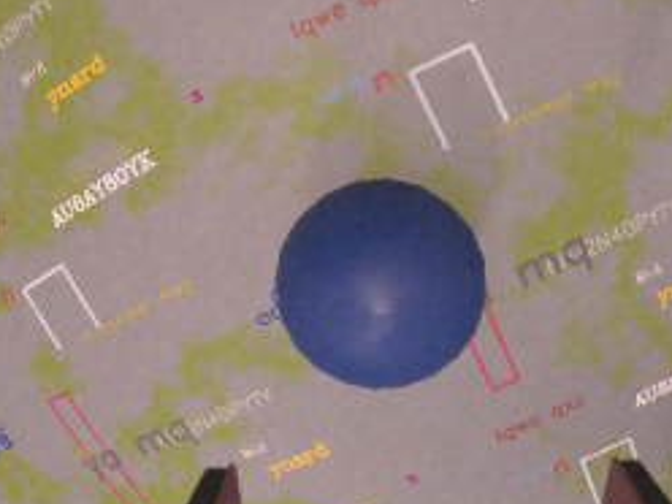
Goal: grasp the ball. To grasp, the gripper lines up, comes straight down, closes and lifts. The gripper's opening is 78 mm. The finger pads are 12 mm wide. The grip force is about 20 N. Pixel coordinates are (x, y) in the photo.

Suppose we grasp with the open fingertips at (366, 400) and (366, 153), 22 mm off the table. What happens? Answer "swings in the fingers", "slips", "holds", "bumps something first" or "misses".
holds
